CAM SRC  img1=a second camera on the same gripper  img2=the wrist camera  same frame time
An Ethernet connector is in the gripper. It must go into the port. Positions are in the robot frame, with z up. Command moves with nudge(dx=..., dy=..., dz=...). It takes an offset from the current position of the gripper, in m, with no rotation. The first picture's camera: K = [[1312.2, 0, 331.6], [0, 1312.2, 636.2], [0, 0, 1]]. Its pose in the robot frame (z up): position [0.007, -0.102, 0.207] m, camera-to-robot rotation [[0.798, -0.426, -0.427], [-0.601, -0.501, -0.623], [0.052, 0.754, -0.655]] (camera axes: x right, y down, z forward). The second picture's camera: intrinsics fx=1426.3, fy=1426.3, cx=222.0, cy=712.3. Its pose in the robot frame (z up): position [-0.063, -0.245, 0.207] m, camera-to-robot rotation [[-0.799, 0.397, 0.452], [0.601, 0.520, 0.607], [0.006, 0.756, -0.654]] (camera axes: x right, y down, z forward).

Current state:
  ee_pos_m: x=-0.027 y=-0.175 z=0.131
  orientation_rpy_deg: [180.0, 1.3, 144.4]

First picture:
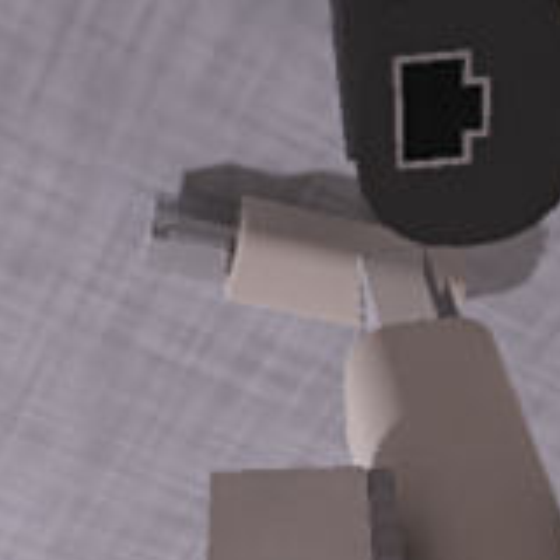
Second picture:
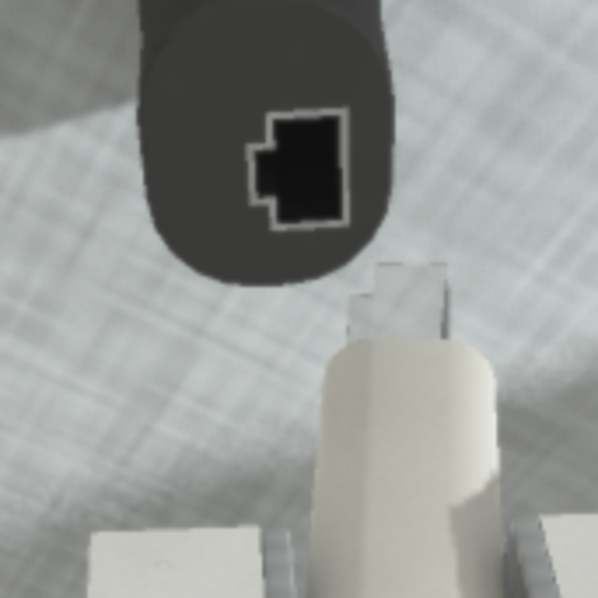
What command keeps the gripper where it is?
nudge(dx=0.000, dy=0.000, dz=0.000)
